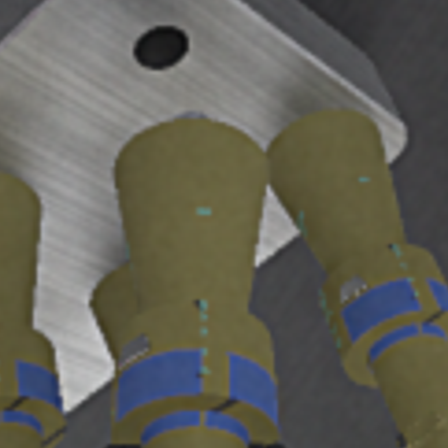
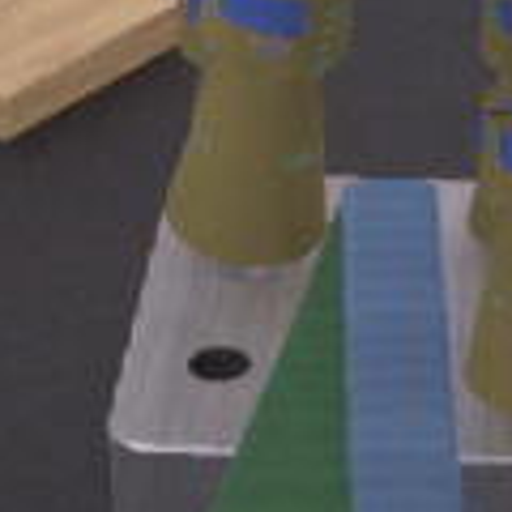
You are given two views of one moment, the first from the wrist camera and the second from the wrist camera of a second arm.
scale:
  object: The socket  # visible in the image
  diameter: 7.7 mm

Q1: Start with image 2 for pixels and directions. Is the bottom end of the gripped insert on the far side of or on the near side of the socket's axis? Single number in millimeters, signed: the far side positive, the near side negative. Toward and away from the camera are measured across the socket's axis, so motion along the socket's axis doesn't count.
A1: +4.1
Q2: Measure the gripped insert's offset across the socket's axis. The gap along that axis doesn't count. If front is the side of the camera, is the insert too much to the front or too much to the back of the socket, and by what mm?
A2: Too much to the back, 4.1 mm.
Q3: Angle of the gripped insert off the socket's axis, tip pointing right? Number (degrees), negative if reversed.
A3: -8
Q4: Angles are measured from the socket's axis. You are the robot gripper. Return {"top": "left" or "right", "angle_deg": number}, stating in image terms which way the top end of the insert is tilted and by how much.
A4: {"top": "right", "angle_deg": 8}
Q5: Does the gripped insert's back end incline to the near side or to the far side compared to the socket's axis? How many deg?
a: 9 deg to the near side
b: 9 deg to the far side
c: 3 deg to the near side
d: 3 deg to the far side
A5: a
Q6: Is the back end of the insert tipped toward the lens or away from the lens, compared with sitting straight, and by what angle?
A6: Toward the lens, 9°
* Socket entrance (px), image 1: [161, 48]
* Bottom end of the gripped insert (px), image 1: [190, 129]
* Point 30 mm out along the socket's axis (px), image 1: [213, 213]
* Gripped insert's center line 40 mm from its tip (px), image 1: [194, 403]
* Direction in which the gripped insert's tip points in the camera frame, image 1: [-0.02, -0.69, 0.73]
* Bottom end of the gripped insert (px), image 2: [239, 264]
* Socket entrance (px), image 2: [219, 364]
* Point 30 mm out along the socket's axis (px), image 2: [212, 144]
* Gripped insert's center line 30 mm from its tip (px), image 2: [269, 61]
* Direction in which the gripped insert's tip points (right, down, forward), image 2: [-0.14, 0.81, 0.57]
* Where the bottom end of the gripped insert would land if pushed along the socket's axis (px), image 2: [241, 344]
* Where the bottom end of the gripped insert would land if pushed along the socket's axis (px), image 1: [172, 73]
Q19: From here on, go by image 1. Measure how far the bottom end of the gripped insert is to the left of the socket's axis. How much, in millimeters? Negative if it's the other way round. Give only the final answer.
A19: -0.5
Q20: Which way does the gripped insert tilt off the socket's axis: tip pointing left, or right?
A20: Right
